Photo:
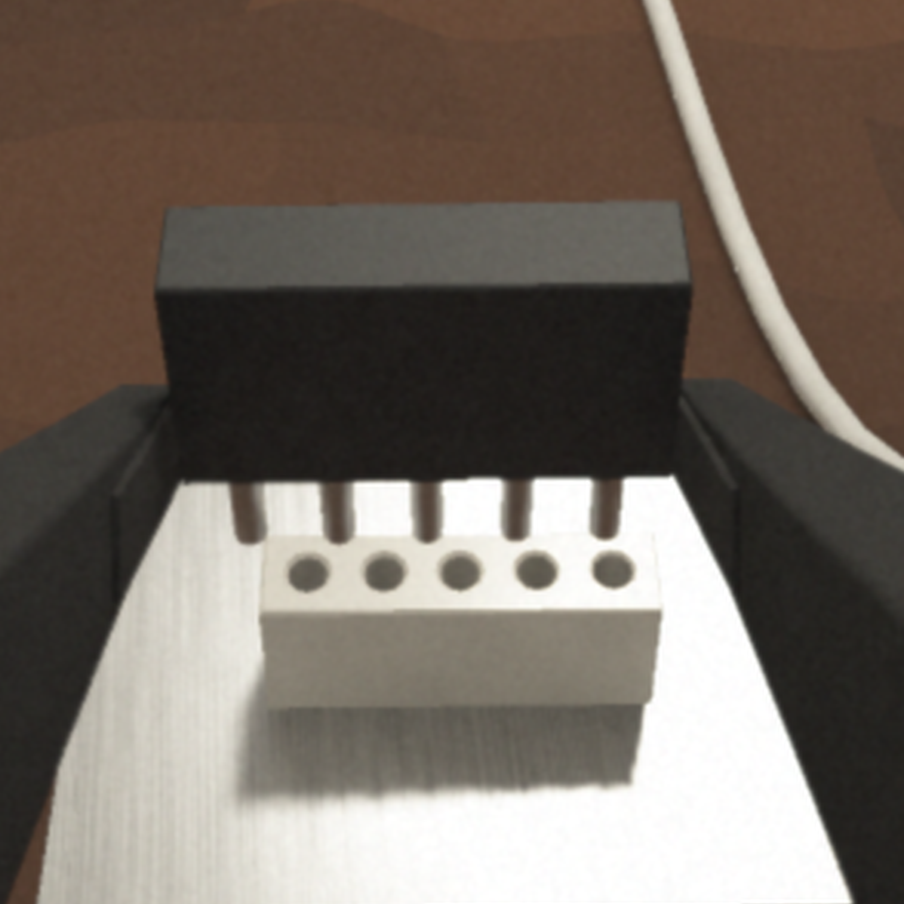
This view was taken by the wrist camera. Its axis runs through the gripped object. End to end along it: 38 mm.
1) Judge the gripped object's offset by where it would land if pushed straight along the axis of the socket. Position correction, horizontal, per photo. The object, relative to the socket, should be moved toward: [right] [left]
Right
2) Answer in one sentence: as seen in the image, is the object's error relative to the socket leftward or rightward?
Its error is leftward.
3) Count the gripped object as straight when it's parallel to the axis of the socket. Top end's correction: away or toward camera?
away
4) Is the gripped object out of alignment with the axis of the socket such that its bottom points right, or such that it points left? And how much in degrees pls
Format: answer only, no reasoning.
0 degrees
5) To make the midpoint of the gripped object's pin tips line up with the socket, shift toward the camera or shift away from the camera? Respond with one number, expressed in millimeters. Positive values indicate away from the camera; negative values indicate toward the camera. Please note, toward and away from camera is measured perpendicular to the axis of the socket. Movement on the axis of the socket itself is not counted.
13.3
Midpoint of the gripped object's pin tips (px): [427, 529]
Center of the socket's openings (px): [460, 571]
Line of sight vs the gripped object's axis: 34 degrees
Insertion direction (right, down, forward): [0.01, 0.78, 0.63]
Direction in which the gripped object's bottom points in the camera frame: [0.01, 0.76, 0.65]
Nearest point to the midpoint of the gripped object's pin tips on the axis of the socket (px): [460, 412]
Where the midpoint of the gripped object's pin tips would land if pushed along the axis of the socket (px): [429, 686]
